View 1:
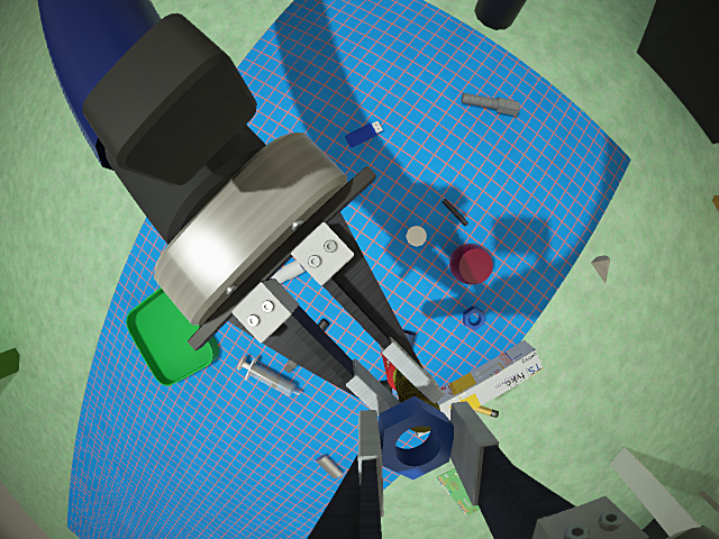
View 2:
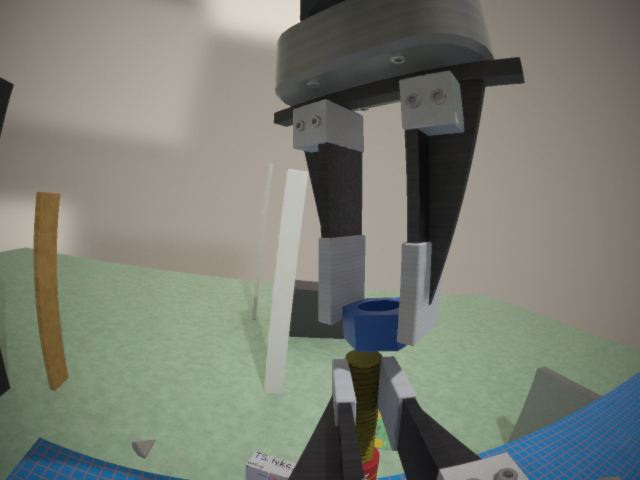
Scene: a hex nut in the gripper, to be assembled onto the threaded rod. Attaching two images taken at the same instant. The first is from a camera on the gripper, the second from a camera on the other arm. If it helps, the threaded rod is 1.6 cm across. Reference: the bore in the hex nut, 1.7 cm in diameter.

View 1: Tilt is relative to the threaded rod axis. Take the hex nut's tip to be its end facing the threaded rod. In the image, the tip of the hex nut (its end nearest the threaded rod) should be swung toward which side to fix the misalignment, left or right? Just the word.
right

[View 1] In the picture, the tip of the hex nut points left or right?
left
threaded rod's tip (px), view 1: (423, 417)

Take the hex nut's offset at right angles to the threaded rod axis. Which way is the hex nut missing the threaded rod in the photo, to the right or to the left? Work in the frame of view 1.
It's missing it to the left.

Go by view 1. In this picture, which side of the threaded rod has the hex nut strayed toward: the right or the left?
It has strayed toward the left.
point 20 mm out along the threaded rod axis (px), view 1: (432, 440)
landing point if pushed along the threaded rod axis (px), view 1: (406, 420)
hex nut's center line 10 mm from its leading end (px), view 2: (380, 314)
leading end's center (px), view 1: (409, 430)
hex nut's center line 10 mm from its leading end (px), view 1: (416, 442)
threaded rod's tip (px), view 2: (364, 356)
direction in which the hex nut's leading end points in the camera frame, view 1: [-0.09, 0.00, 1.00]
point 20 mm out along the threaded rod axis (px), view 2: (366, 310)
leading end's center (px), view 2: (381, 339)
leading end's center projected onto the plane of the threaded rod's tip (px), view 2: (379, 359)
